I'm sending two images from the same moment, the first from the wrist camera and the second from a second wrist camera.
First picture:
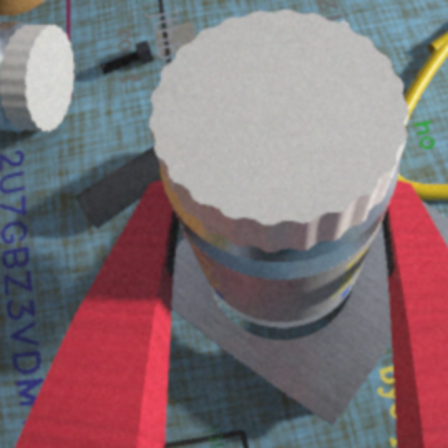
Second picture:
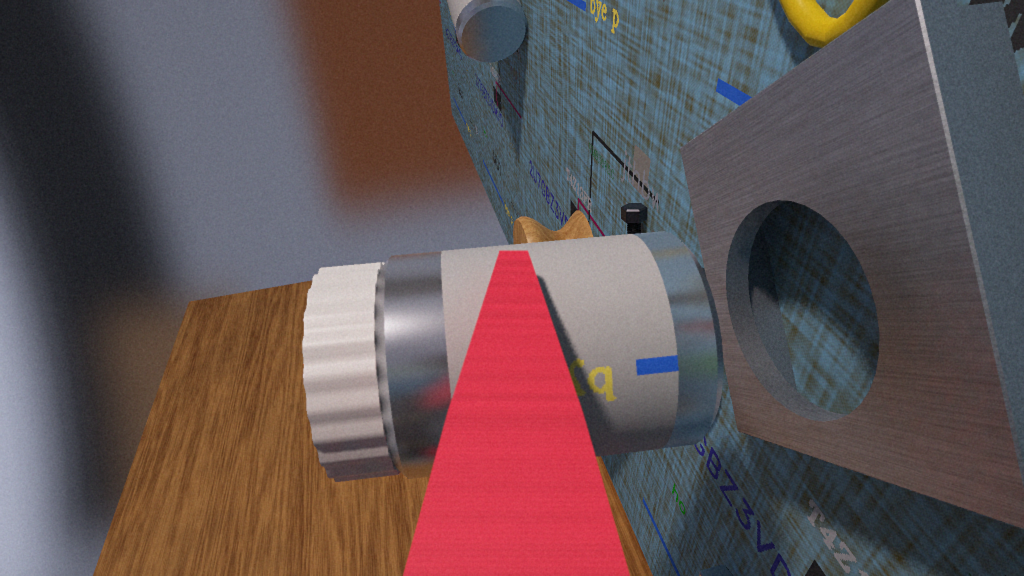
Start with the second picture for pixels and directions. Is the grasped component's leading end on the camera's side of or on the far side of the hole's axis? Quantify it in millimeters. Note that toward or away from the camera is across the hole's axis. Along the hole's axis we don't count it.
0.0 mm
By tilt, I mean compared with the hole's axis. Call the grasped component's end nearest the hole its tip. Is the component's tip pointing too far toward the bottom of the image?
Yes
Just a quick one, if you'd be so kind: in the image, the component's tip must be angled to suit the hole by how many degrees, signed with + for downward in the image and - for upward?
-6°
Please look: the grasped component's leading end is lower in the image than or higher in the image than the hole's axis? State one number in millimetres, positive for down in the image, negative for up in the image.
0.5
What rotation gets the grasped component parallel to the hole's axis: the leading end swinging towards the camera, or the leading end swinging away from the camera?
Away
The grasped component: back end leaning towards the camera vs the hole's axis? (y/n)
No
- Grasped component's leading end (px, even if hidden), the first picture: (281,251)
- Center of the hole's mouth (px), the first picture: (282,267)
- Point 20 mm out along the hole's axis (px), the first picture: (282,254)
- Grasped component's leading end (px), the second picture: (678,335)
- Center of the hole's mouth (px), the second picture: (788,310)
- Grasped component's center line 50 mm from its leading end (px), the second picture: (447,360)
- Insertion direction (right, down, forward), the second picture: [0.97, -0.18, 0.16]
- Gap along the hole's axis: 26.7 mm
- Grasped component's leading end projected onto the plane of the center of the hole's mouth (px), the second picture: (788,312)
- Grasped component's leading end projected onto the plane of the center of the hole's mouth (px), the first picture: (281,268)
